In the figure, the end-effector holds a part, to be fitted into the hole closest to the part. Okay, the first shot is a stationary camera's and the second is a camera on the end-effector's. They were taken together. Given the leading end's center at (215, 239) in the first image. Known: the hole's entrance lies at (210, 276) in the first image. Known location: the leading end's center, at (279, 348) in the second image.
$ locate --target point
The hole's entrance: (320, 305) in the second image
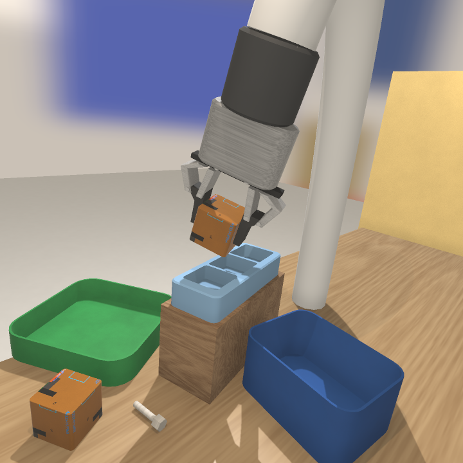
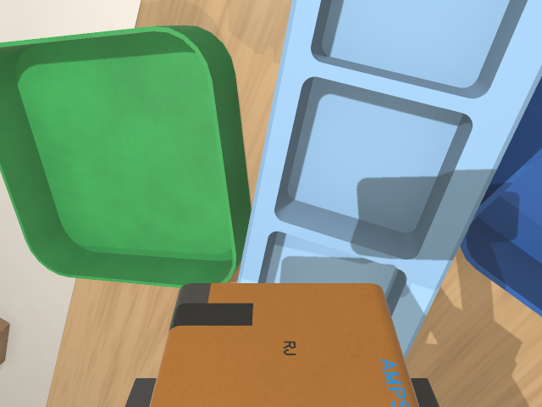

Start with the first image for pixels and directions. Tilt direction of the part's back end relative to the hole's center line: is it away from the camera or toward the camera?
toward
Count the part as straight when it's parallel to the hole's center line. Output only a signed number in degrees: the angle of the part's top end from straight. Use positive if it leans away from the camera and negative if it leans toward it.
-14.7
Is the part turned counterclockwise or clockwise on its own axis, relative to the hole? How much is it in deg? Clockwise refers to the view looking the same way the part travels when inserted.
counterclockwise, 10.1°
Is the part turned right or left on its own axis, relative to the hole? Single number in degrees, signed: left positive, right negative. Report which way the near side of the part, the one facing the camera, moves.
-10.1
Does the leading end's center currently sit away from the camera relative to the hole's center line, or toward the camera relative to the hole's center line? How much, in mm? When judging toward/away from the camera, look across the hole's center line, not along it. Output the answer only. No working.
away, 16 mm
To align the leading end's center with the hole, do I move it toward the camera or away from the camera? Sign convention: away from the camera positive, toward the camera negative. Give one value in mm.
-16
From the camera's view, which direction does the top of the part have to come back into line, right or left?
Left
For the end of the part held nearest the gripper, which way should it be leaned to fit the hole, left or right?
left
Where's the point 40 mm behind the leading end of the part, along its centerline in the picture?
(224, 211)
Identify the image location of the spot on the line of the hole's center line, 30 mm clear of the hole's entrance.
(212, 252)
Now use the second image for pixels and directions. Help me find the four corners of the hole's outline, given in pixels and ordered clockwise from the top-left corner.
(270, 228), (410, 272), (366, 374), (247, 331)
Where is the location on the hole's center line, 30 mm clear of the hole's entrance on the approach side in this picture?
(303, 368)
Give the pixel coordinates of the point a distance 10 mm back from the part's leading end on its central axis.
(280, 385)
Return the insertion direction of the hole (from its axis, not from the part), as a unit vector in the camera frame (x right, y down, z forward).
[0.27, -0.40, 0.88]
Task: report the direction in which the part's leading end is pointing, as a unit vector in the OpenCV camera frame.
[0.00, -0.55, 0.83]
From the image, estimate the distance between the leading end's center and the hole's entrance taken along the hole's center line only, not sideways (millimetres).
40 mm
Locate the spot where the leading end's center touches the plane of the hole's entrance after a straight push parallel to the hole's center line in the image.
(309, 265)
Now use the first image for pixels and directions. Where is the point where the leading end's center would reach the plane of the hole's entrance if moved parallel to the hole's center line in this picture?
(212, 271)
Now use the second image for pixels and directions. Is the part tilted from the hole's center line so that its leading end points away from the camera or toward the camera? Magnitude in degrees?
toward, 6.5°
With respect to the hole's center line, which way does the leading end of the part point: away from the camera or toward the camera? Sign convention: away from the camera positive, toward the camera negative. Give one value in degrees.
-6.5
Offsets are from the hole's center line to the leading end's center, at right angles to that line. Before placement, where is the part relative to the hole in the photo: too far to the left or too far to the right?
It's too far to the left.
